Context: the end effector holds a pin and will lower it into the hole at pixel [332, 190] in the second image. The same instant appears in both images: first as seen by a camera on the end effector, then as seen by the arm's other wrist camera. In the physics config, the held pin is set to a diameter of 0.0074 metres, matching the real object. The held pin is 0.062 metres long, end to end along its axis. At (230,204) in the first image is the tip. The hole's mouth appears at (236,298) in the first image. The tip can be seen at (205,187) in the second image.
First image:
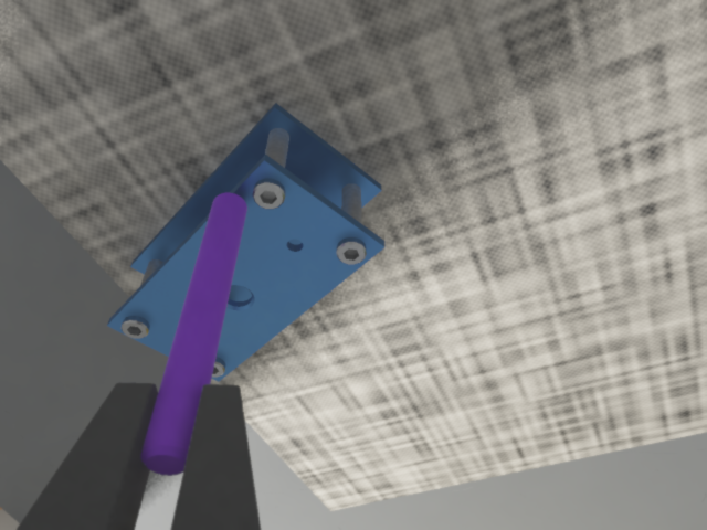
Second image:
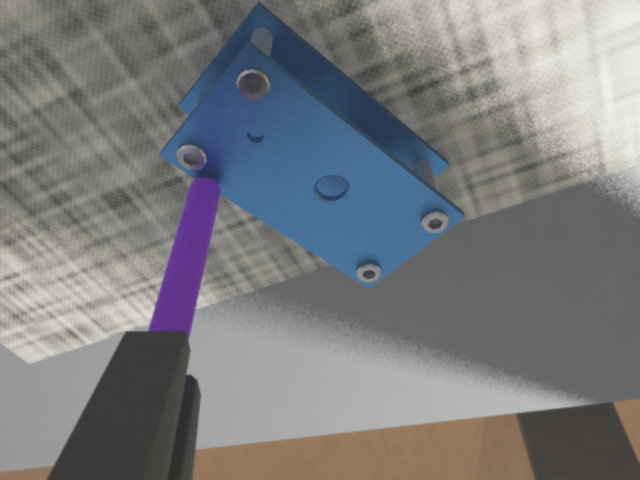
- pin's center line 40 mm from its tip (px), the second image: (173,316)
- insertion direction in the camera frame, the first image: [0.00, -0.67, 0.75]
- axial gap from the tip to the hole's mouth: 0.18 cm
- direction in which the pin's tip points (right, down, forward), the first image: [0.00, -0.67, 0.75]
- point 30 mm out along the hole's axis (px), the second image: (334,278)
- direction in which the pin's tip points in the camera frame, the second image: [0.00, -0.67, 0.75]
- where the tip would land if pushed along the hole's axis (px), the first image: (231,199)
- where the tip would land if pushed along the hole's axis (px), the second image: (207,183)
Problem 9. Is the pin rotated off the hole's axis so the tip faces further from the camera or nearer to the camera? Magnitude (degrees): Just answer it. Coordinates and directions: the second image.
0.0°
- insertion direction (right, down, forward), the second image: [0.00, -0.67, 0.75]
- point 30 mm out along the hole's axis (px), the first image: (216,397)
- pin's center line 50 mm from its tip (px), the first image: (182,396)
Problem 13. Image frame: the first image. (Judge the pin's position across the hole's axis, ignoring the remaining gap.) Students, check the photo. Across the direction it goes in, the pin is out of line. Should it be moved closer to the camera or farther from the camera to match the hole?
Farther
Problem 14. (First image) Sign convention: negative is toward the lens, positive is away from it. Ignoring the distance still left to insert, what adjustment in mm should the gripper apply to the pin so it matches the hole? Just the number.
29.5
